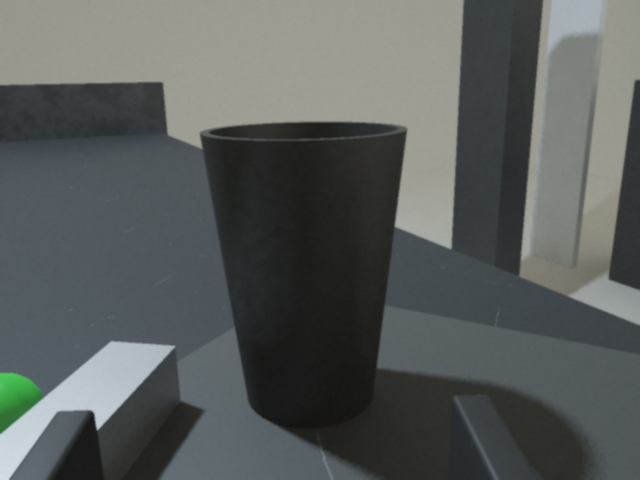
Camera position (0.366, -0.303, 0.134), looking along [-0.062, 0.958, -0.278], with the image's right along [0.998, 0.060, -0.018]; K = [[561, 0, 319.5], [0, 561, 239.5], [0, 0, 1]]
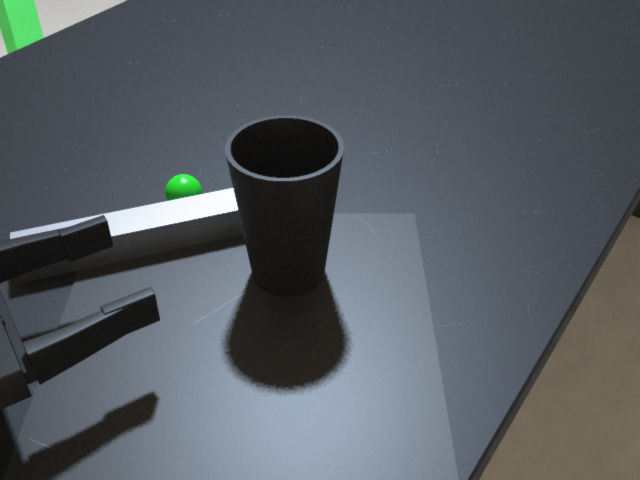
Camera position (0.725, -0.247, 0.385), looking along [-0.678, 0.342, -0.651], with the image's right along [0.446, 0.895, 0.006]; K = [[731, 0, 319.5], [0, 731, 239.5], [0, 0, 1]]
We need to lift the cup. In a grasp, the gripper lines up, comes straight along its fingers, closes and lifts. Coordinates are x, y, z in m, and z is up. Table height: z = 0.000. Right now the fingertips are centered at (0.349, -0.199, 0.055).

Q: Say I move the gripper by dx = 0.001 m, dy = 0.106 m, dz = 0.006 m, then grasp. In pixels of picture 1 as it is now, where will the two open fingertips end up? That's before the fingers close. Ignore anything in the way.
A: (219, 270) and (410, 264)

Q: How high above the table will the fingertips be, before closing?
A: 0.061 m

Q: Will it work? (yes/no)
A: yes

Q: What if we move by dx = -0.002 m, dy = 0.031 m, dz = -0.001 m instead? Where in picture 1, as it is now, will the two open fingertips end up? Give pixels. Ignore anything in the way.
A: (143, 388) and (422, 377)

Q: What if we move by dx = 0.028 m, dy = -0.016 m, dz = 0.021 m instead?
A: (203, 417) and (626, 400)

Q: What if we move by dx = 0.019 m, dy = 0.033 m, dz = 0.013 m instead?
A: (219, 336) and (502, 327)

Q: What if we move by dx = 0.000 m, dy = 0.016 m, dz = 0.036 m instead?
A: (113, 276) and (444, 266)
